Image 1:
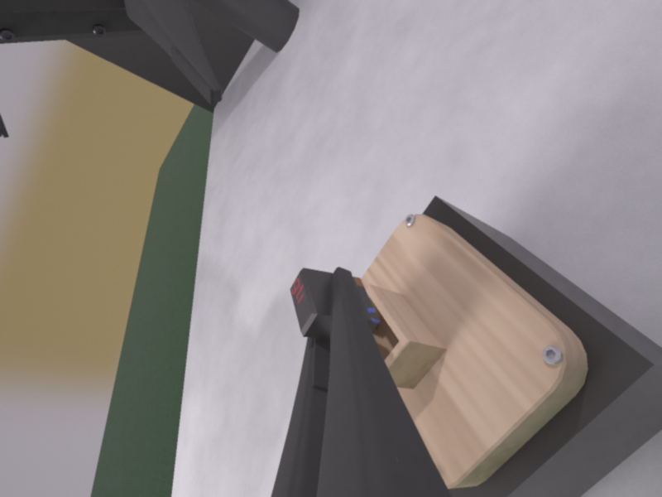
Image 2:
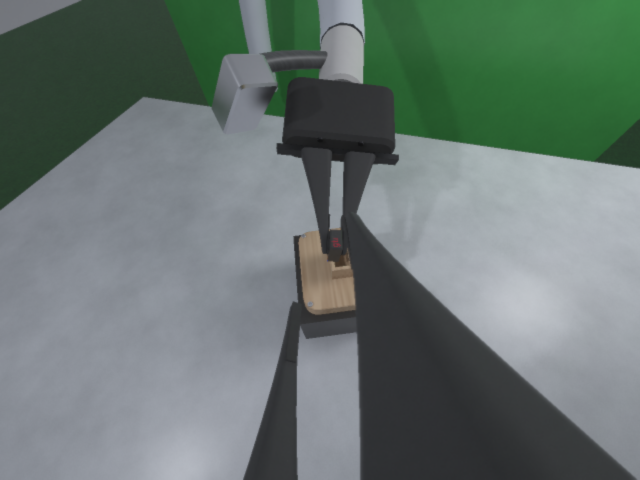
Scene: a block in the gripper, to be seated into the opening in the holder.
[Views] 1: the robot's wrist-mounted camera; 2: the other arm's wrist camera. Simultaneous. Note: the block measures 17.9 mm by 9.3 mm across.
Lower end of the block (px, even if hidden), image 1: x=364, y=309
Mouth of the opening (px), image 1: x=371, y=331
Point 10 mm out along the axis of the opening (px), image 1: x=348, y=325
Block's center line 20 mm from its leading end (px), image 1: x=306, y=301
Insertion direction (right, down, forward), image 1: [0.79, 0.28, 0.55]
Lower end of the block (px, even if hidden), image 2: x=332, y=252
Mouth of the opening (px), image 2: x=340, y=255
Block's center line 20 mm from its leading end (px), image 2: x=335, y=240
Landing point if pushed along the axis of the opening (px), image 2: x=332, y=257
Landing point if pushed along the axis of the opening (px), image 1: x=382, y=313
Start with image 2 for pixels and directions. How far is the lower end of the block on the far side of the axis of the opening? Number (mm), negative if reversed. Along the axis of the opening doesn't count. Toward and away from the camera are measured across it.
-1.8
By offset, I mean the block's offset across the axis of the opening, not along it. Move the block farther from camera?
Yes
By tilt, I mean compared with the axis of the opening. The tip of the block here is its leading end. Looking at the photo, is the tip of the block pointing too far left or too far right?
It's pointing too far left.
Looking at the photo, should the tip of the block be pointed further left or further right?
It should be pointed further right.
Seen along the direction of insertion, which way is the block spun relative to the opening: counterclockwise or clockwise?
It's spun clockwise.
